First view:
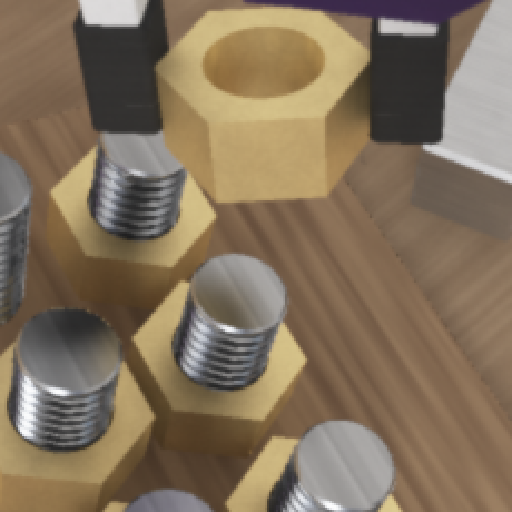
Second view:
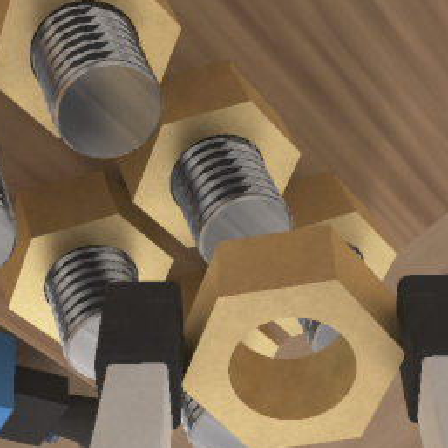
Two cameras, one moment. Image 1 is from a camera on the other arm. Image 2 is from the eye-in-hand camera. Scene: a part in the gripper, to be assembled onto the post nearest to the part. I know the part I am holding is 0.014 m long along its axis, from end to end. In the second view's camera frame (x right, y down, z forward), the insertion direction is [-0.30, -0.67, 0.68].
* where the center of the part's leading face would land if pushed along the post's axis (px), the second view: (234, 202)
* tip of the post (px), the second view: (247, 237)
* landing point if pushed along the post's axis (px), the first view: (234, 253)
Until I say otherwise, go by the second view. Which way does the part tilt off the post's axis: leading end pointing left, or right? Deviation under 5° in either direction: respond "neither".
right
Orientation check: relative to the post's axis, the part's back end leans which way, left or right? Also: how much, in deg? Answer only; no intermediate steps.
13° left
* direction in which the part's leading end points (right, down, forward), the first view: [0.03, 0.67, 0.74]
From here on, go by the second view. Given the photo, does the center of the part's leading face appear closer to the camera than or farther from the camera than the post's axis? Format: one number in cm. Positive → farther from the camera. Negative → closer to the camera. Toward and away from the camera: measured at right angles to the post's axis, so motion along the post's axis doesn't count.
-0.74
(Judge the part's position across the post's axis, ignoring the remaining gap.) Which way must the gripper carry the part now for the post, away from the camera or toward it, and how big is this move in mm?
Away from the camera, 7.4 mm.
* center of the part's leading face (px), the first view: (269, 142)
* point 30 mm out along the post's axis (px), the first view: (282, 165)
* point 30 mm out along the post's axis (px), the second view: (309, 363)
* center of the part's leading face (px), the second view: (288, 310)
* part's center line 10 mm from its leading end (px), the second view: (291, 354)
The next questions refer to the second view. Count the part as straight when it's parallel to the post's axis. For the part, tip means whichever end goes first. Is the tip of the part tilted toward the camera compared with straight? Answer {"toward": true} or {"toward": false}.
{"toward": false}
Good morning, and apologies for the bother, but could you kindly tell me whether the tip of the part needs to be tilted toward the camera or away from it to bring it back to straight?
Toward
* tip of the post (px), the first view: (240, 291)
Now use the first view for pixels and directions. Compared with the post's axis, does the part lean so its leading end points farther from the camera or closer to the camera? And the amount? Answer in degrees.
5° closer
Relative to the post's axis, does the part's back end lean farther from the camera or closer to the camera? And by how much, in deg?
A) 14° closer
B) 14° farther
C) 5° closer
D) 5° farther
D
